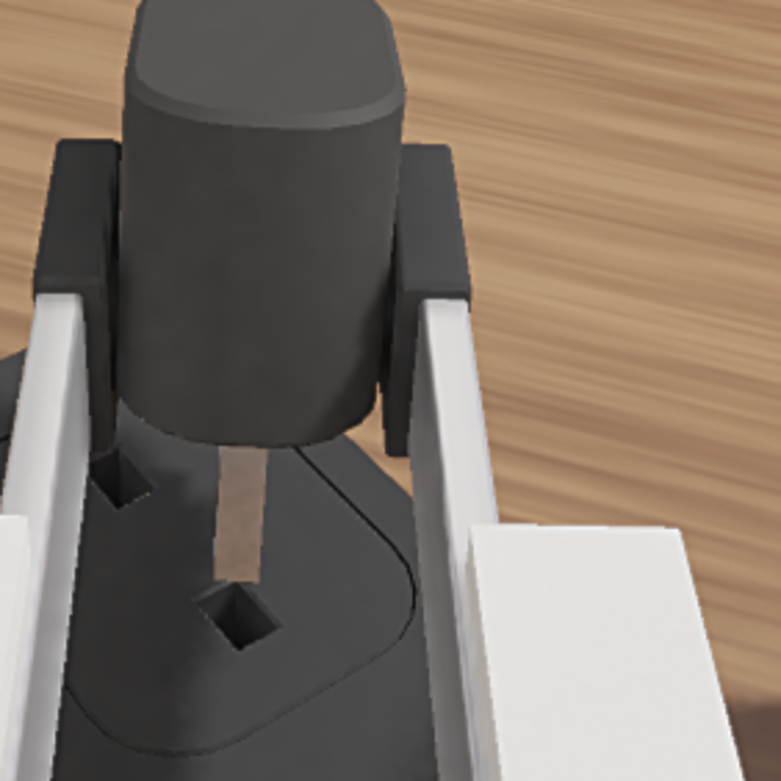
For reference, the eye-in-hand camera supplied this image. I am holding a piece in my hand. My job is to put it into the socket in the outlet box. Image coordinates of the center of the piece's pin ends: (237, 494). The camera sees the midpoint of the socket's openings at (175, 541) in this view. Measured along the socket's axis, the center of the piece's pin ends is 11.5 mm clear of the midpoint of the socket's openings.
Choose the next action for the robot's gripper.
Tilt the piece's rear end 2° left and 13° closer to the camera, pivoting on its bottom. Turn it 36° counterclockwise, as seen from its rear end. Move the piece 6.2 mm left and 4.1 mm farther from the camera. Then slide it straight in.

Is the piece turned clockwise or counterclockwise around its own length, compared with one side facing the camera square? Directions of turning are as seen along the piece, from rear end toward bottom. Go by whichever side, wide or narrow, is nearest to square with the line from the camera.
counterclockwise
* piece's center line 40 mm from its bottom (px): (260, 114)
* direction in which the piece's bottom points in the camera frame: [-0.04, 0.92, 0.38]
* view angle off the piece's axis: 56°
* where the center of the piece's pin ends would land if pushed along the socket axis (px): (235, 573)
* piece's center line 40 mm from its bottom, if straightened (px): (245, 165)
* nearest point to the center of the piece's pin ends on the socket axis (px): (174, 463)
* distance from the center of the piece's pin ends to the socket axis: 7.4 mm
